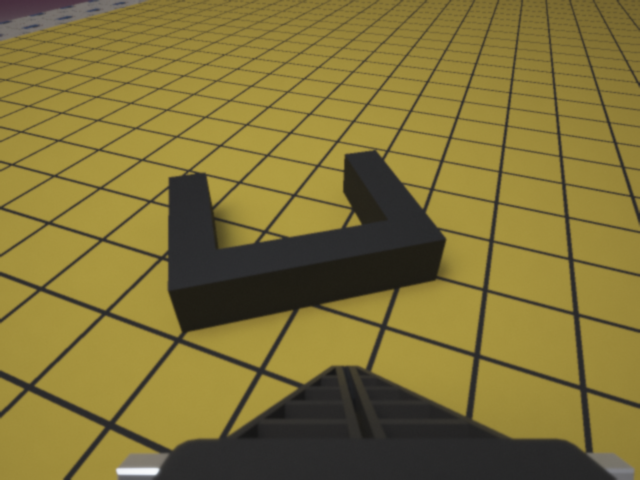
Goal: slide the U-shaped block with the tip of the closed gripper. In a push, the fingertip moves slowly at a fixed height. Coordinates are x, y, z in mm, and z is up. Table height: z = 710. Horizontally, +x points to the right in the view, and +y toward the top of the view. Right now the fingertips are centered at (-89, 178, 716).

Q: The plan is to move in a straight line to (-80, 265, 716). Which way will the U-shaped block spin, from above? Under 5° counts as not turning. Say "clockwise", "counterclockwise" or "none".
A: counterclockwise
